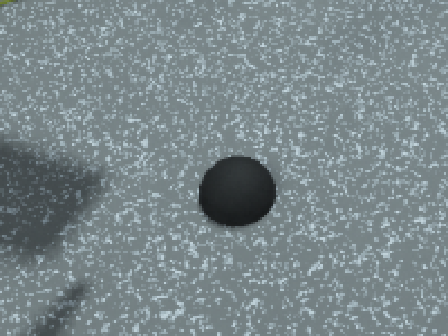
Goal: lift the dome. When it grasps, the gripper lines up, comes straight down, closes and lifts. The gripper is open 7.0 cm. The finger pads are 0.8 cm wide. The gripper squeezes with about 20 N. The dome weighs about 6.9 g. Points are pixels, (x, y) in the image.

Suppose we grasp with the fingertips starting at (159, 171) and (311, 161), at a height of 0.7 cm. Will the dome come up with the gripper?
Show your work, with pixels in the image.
Way in: clear.
The fingers overlap it by 0.9 cm from their tips.
They meet a corner or a slope.
That's too steep for friction to hold.
Answer: No
